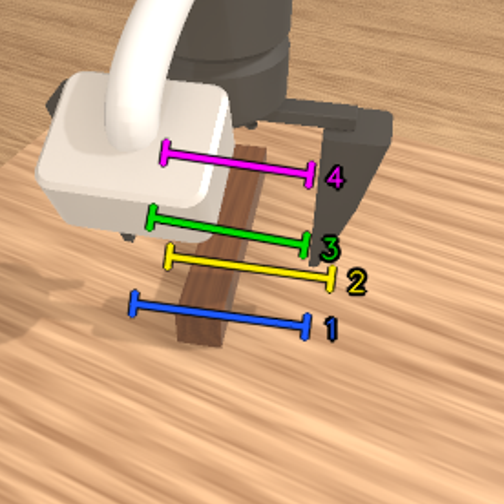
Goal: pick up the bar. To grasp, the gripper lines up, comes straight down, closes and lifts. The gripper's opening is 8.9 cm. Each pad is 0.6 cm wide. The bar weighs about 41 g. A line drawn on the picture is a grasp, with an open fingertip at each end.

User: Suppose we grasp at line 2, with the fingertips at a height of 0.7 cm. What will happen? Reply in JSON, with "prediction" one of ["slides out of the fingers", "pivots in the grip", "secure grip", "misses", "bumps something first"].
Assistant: {"prediction": "secure grip"}
